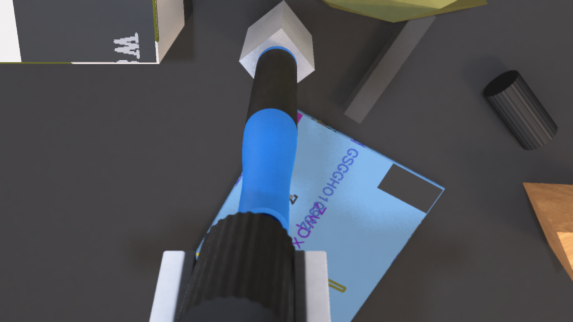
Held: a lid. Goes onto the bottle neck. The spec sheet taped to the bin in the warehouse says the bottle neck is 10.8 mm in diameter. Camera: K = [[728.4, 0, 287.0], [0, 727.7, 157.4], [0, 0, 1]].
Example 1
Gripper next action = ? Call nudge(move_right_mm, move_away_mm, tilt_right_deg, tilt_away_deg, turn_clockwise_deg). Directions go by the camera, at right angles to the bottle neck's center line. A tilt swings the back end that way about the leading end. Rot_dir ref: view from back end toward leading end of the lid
nudge(2.1, 2.8, 1, 5, 0)
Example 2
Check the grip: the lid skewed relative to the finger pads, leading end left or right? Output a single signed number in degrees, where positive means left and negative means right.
-1
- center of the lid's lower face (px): [248, 255]
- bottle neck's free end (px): [261, 232]
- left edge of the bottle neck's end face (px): [234, 229]
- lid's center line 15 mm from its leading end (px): [241, 295]
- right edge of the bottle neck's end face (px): [288, 234]
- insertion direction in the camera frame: [0.01, -0.38, 0.92]
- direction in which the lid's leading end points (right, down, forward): [0.03, -0.30, 0.95]
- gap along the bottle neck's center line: 14.3 mm
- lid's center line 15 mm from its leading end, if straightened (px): [242, 302]
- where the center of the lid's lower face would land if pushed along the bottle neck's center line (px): [252, 218]
